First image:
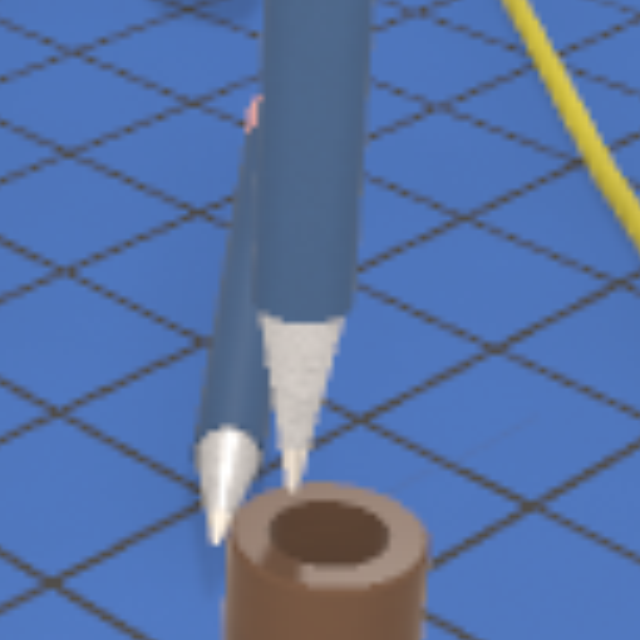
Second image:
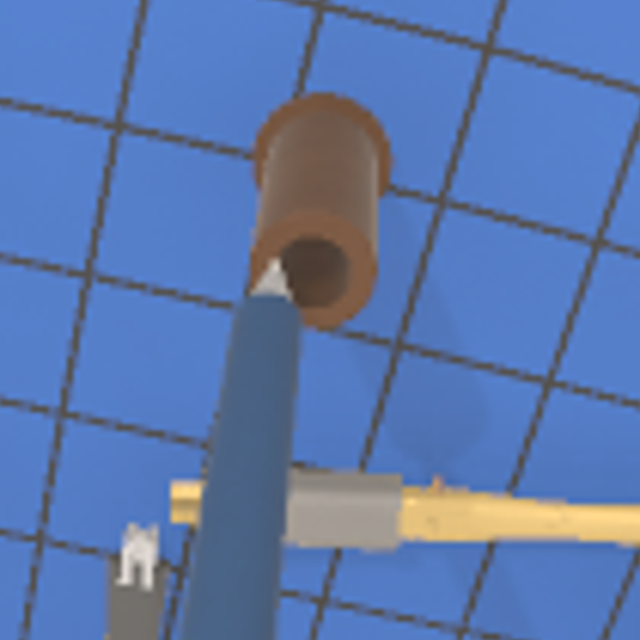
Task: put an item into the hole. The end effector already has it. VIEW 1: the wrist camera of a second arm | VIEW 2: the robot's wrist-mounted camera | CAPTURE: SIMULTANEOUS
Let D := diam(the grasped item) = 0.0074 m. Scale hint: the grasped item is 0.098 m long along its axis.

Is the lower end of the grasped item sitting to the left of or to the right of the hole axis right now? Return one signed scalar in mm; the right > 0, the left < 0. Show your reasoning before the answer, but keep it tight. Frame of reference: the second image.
Leading end at (276, 263), hole at (312, 273)
Gap along the axis ≈ 1.4 mm
Pushed straight in, it lands at (276, 258)
Its miss has a component of 37.4 px to the left
Scale that way ≈ 8.91 px/mm
Offset = 37.4 / 8.91 = 4.2 mm
=> -4.2
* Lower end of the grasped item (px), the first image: (292, 488)
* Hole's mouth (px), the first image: (329, 533)
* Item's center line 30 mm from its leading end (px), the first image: (312, 112)
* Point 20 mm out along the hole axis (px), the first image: (346, 286)
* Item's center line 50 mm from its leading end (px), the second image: (244, 500)
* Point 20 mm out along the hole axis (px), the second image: (306, 351)
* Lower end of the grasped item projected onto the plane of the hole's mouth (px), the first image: (291, 505)
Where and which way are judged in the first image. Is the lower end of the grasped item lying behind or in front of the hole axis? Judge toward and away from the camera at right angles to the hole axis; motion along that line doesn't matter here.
Behind
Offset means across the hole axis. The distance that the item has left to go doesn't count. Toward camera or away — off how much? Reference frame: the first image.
3.4 mm away from the camera.
